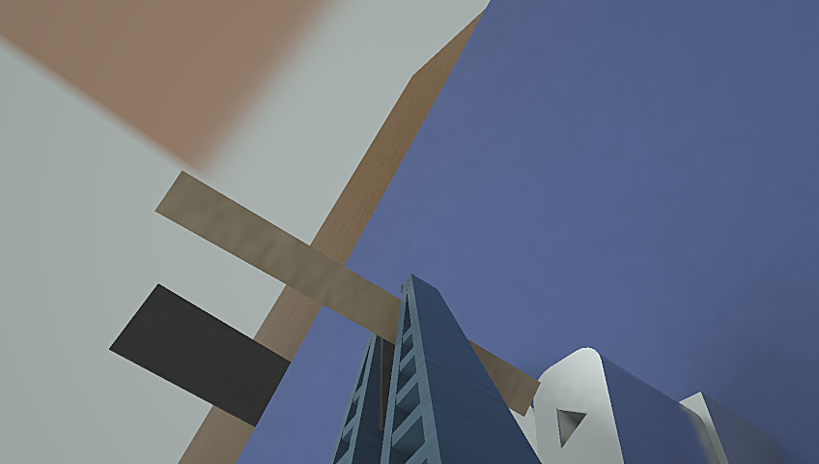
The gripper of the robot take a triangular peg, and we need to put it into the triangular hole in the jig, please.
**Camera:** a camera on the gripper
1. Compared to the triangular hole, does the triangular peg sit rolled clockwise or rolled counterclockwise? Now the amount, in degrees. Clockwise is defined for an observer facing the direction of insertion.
Counterclockwise, 16°
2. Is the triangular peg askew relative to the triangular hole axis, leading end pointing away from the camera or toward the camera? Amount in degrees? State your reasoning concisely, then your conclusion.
If it were straight, the triangular peg would be seen about 55° from end-on
It's seen about 52° from end-on
Its rear end leans 55 - 52 = 3° toward the camera, so its leading end points away from the camera
=> Away, 3°
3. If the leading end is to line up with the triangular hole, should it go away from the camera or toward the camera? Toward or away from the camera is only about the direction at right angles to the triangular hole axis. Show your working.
Leading end at (526, 396), triangular hole at (568, 422)
Gap along the axis ≈ 18.3 mm
Pushed straight in, it lands at (587, 430)
Its miss has a component of 20.7 px toward the camera
Scale that way ≈ 3.12 px/mm
Offset = 20.7 / 3.12 = 6.6 mm
=> Away
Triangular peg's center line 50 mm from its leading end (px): (334, 286)
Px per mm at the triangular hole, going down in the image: 4.2
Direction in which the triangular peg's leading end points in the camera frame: [0.80, 0.52, 0.29]
